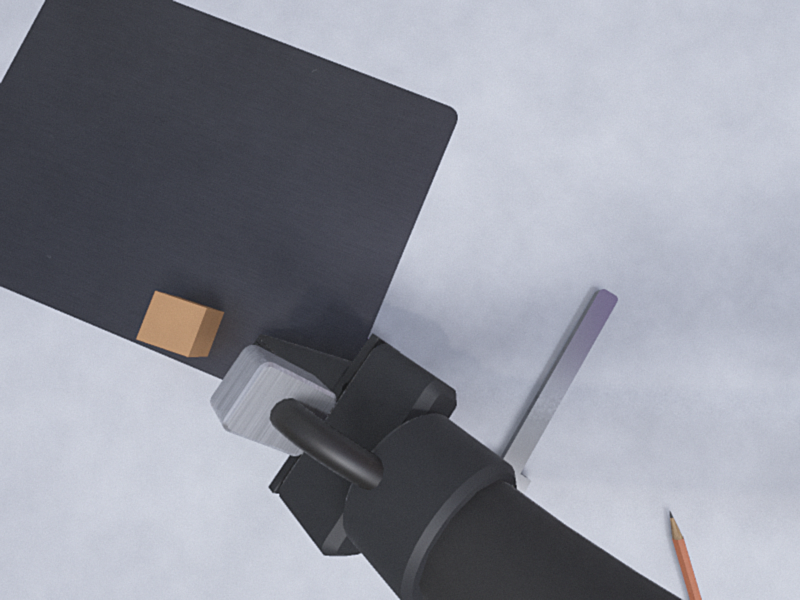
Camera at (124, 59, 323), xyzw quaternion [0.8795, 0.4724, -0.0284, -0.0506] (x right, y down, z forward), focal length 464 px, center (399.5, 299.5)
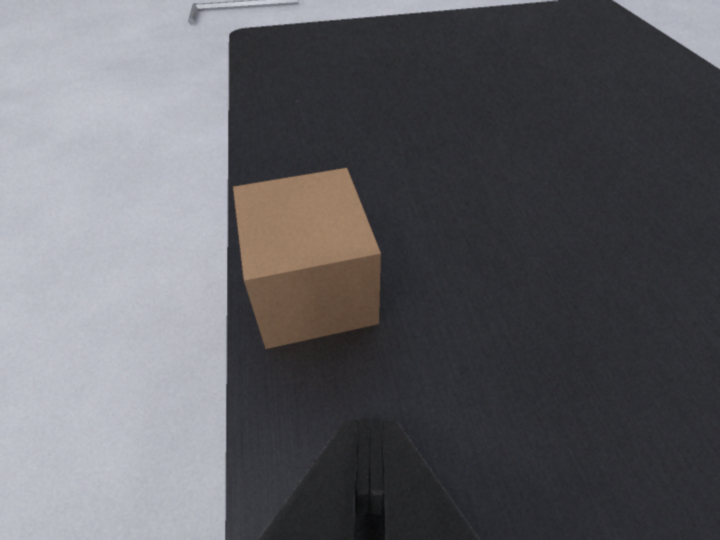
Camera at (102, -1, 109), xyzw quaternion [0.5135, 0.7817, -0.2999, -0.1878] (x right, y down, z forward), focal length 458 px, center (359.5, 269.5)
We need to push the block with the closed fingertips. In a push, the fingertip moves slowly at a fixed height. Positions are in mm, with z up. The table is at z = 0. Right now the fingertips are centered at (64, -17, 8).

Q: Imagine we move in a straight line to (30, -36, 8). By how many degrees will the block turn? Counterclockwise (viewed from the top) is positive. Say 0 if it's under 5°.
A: 11

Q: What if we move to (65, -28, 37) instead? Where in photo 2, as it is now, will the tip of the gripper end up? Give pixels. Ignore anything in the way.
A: (311, 347)

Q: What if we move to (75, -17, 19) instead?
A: (347, 457)

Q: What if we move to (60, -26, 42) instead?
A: (335, 310)

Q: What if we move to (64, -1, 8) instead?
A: (438, 455)

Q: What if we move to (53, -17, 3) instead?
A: (386, 397)
